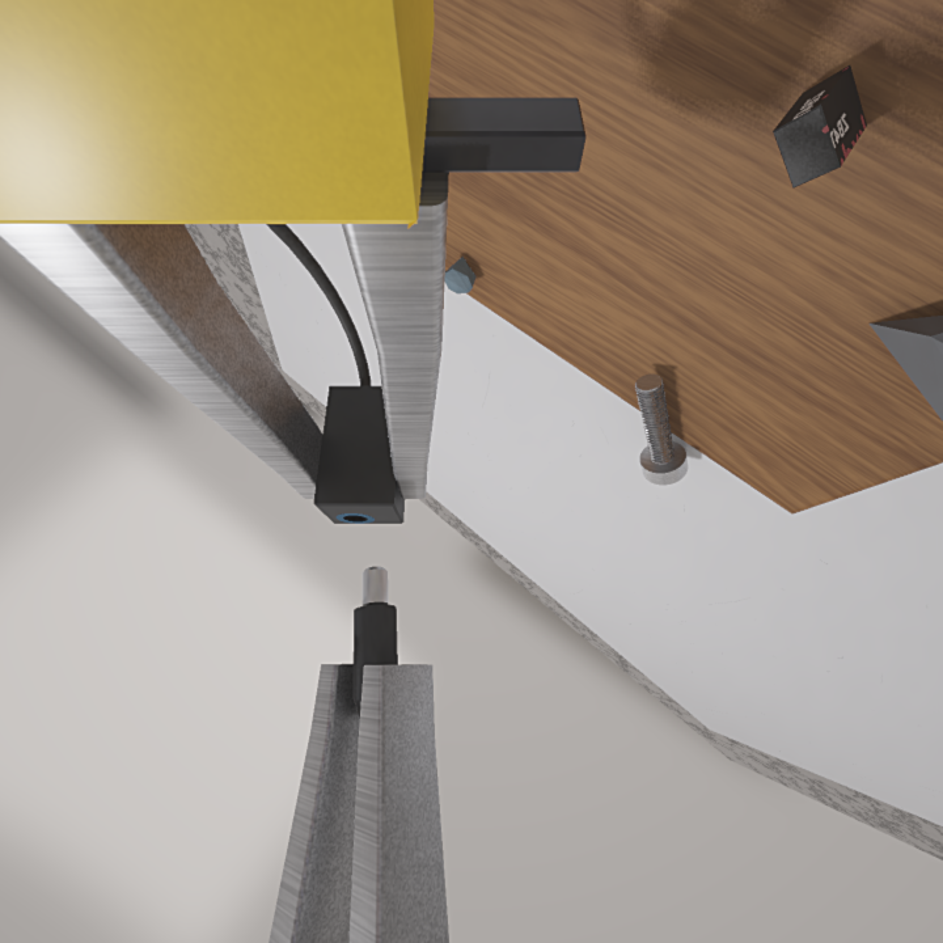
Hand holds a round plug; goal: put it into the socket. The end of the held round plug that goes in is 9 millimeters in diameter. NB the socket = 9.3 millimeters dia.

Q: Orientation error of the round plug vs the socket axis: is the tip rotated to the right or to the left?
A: Left
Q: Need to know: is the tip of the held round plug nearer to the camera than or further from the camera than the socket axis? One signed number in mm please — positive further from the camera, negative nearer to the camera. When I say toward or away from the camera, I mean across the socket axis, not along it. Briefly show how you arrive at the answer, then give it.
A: Tip at (374, 568), socket at (355, 518)
Gap along the axis ≈ 20.2 mm
Pushed straight in, it lands at (379, 514)
Its miss has a component of 5.2 px nearer to the camera
Scale that way ≈ 0.72 px/mm
Offset = 5.2 / 0.72 = 7.2 mm
=> -7.2
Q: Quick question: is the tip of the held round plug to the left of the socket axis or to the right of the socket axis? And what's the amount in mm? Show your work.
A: Tip at (374, 568), socket at (355, 518)
Gap along the axis ≈ 20.2 mm
Pushed straight in, it lands at (379, 514)
Its miss has a component of 23.3 px to the right
Scale that way ≈ 2.68 px/mm
Offset = 23.3 / 2.68 = 8.7 mm
=> 8.7 mm right
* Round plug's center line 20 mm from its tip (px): (375, 626)
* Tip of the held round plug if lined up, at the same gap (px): (350, 571)
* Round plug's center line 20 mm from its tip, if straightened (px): (370, 627)
